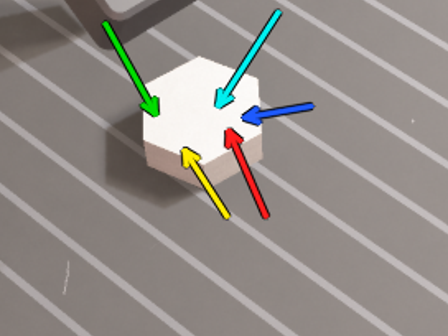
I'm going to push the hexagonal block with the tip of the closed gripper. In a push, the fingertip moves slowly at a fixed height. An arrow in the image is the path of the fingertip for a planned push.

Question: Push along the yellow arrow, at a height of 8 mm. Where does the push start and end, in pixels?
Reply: From (227, 216) to (184, 150)

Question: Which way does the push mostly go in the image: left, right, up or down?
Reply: up

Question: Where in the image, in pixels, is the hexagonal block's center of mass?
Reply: (202, 122)

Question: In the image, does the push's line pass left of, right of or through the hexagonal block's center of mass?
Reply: Left of it

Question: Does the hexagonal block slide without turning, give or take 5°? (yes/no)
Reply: no
